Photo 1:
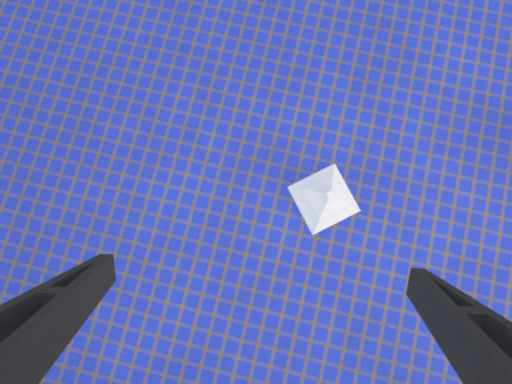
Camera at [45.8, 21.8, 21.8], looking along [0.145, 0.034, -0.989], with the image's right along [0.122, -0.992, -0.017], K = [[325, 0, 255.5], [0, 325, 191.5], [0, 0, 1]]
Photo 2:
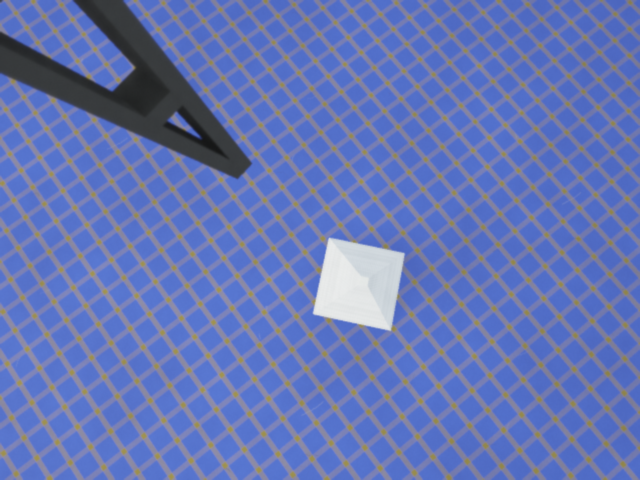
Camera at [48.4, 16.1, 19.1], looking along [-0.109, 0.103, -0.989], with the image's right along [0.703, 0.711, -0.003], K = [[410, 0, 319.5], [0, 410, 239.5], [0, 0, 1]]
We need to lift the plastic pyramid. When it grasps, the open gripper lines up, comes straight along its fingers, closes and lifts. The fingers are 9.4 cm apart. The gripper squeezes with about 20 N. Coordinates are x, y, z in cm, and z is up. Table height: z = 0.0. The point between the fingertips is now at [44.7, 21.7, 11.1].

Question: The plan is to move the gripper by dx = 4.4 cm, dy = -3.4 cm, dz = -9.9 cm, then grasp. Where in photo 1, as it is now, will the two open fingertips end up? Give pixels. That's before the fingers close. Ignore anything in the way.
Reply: [248, 191] and [396, 197]

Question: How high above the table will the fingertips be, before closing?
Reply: 1.2 cm

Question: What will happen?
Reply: It slips out of the fingers as they lift.

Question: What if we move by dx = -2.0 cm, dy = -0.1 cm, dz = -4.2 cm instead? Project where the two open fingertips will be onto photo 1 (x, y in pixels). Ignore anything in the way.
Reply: [150, 307] and [365, 317]

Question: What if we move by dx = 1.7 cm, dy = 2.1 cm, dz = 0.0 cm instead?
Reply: [62, 207] and [346, 219]
